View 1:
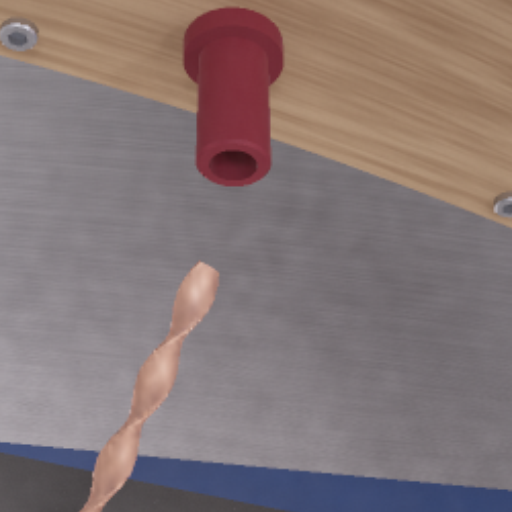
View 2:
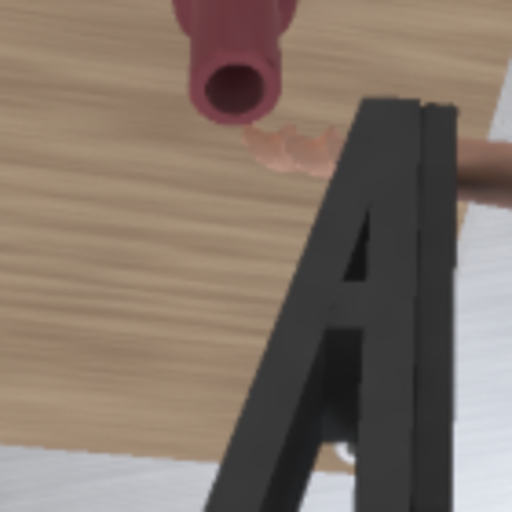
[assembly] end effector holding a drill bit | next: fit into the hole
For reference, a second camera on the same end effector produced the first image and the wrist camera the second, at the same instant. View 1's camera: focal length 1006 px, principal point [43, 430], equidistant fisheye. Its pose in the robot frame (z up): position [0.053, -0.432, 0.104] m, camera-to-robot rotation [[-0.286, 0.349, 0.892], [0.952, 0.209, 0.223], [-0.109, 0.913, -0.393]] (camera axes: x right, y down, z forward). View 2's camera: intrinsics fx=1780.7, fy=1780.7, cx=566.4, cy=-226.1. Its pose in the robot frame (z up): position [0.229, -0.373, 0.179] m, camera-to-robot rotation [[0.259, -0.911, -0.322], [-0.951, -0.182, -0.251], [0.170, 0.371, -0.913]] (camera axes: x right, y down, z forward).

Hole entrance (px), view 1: [233, 165]
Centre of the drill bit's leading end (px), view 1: [209, 267]
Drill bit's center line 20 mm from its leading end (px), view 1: [132, 427]
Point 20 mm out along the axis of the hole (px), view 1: [231, 310]
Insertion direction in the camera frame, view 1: [0.11, -0.91, 0.39]
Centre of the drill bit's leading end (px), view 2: [258, 143]
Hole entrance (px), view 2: [235, 89]
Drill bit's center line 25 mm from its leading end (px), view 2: [359, 156]
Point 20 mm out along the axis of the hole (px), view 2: [235, 212]
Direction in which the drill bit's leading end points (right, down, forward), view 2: [-0.46, 0.14, 0.87]
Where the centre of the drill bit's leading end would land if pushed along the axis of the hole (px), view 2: [257, 66]
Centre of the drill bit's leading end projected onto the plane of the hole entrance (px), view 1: [211, 175]

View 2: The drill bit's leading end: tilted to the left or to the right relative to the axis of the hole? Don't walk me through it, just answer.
Left

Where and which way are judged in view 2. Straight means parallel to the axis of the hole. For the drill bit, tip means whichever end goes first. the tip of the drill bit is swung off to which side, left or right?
left

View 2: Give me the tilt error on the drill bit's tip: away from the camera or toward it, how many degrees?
Away from the camera, 30°

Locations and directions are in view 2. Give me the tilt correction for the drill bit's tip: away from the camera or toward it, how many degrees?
Toward the camera, 30°

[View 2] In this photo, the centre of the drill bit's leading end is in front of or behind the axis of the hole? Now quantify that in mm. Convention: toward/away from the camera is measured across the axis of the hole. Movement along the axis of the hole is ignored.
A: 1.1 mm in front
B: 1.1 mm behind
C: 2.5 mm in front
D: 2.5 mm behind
C

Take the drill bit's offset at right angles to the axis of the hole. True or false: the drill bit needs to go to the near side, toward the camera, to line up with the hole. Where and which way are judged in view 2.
False

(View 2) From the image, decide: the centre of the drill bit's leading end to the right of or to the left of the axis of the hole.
Right

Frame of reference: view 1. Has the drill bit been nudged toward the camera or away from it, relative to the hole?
Away from it
